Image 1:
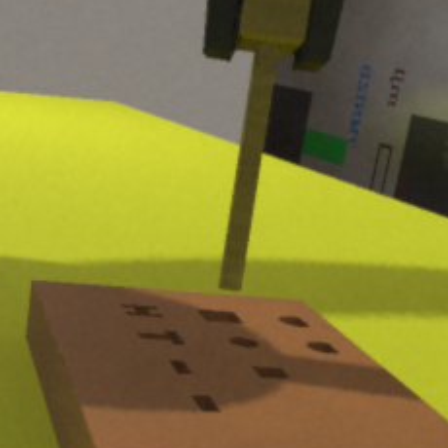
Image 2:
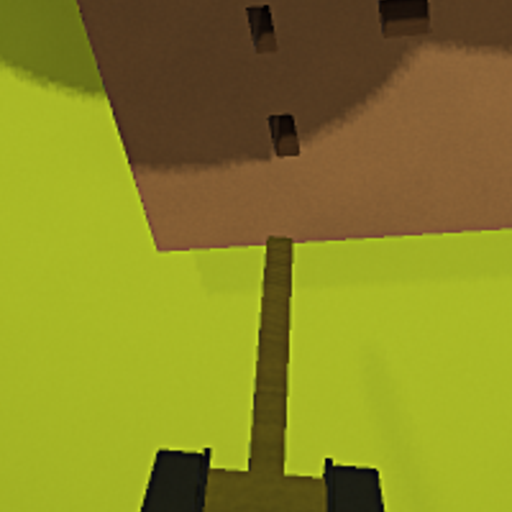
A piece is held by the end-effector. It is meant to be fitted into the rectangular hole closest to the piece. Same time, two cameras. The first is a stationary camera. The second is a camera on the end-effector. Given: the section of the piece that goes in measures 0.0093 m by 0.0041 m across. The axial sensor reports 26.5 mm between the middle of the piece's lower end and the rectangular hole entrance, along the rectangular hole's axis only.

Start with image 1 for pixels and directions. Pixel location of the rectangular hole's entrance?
(205, 403)
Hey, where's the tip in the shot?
(229, 290)
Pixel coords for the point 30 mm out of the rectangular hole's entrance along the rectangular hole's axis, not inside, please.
(228, 271)
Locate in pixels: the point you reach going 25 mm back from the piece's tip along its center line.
(247, 170)
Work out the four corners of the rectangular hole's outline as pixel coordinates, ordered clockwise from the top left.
(190, 394), (209, 395), (221, 412), (201, 411)
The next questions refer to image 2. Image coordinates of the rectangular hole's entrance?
(284, 135)
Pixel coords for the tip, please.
(278, 260)
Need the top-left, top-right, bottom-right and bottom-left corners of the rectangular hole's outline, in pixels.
(267, 115), (292, 113), (301, 155), (276, 157)
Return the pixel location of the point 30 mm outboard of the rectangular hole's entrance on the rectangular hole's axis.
(273, 267)
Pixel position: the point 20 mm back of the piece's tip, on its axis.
(273, 342)
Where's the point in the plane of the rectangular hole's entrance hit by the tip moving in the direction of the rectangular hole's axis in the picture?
(287, 145)
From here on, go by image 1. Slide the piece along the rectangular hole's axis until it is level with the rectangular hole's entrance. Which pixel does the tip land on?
(209, 407)
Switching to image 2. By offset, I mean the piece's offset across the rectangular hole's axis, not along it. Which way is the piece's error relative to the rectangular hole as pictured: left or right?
Right
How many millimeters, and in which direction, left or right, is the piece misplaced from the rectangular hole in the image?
0.7 mm, right
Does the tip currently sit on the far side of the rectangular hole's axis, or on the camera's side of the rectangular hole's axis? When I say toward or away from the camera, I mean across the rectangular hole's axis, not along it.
Far side
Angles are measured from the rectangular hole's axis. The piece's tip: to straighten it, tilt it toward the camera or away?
Toward, by 14°.
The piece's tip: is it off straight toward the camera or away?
Away, by 14°.
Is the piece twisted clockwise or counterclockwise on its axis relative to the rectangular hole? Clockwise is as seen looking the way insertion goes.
Clockwise
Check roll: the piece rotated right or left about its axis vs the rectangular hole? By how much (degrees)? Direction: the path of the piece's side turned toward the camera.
13° right
